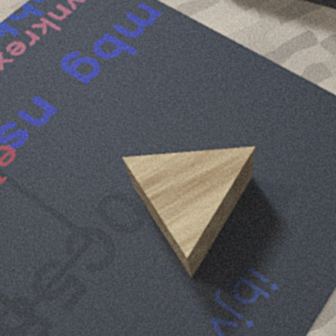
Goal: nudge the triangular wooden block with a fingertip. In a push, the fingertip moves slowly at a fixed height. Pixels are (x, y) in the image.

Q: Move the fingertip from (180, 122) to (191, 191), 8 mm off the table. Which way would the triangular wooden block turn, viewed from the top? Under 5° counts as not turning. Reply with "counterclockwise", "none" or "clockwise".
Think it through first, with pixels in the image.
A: In the image, it goes mostly down.
The center of mass is at (190, 198). Projected to the push's height, it's at (191, 204).
The push's line passes through the center of mass.
Pushing down, through the center of mass, slides it with almost no turn.
Answer: none
